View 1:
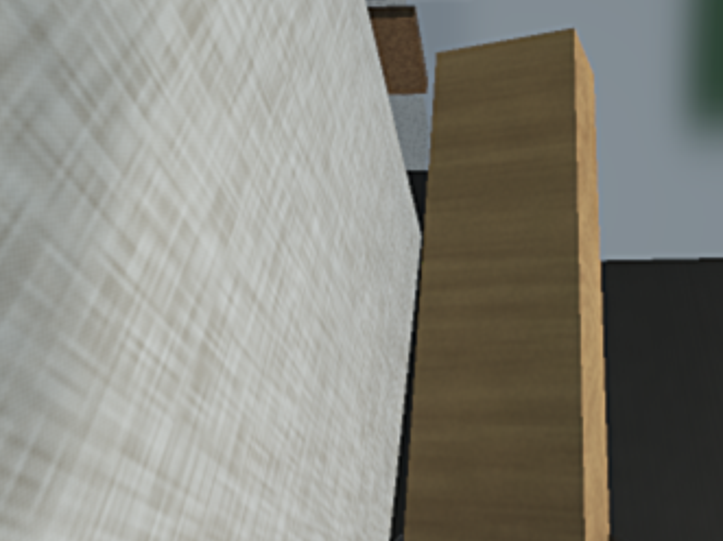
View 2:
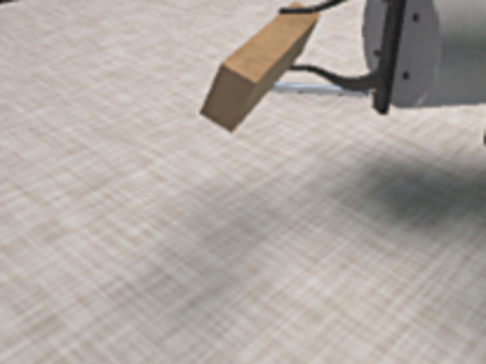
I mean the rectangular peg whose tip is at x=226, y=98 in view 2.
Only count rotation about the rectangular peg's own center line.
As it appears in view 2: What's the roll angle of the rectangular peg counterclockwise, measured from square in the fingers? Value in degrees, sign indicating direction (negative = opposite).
-18

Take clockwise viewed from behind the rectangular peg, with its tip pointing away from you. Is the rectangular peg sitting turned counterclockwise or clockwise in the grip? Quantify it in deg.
counterclockwise, 18°
